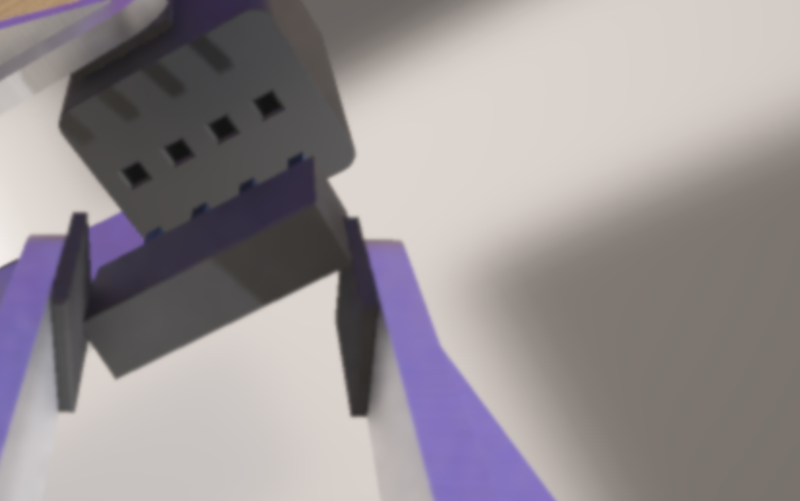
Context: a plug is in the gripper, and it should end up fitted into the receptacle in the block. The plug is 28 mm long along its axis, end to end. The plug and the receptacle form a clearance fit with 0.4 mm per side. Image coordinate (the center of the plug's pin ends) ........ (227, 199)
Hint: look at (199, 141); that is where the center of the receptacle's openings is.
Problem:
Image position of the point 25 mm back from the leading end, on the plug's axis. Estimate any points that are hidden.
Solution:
(214, 282)
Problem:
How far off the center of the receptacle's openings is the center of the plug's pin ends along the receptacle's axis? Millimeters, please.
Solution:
12 mm
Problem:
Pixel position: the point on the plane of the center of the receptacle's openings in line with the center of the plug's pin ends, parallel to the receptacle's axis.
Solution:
(224, 157)
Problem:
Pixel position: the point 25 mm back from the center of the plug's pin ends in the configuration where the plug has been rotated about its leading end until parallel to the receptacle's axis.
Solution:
(233, 315)
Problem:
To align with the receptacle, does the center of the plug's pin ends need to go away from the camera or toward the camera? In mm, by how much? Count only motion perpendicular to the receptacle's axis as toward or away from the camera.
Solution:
toward, 3 mm
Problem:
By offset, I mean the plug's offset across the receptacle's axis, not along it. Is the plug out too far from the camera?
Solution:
Yes
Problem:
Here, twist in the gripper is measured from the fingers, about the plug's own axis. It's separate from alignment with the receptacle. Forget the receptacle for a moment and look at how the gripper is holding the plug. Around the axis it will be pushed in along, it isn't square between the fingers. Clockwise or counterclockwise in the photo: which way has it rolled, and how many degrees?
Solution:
counterclockwise, 32 degrees
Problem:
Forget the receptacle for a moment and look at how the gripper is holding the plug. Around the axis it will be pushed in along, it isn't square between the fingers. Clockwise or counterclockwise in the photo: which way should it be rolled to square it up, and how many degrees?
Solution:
clockwise, 32 degrees
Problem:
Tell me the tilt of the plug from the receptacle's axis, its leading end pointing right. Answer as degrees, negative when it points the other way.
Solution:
+5
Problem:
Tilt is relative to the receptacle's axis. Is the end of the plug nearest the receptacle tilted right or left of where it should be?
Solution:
right
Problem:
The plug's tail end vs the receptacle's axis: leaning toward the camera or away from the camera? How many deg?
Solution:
toward, 11°
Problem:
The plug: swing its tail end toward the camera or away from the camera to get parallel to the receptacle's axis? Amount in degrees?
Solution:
away, 11°
